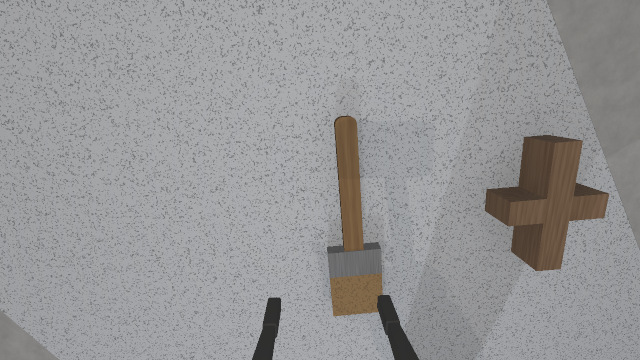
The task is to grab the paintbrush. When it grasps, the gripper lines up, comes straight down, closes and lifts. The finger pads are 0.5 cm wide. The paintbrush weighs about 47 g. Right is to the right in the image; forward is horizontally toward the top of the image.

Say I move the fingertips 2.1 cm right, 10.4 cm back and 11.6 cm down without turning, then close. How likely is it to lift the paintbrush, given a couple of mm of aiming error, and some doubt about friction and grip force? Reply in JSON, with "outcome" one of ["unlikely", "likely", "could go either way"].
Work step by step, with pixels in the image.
Open fingertips: (317, 311) and (367, 310)
Their height above the table: 0.8 cm
Way in: a finger hits the paintbrush at (373, 309).
Answer: {"outcome": "unlikely"}

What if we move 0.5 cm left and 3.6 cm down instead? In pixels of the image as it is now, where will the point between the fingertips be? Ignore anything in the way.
(317, 264)

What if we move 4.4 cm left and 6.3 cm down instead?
(264, 244)

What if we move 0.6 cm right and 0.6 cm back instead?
(340, 312)

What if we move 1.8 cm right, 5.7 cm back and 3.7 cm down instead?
(350, 334)

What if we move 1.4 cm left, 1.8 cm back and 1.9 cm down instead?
(303, 306)

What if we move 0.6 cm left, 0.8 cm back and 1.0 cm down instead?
(317, 302)

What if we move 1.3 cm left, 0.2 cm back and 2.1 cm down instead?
(305, 281)

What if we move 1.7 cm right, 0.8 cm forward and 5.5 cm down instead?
(348, 238)
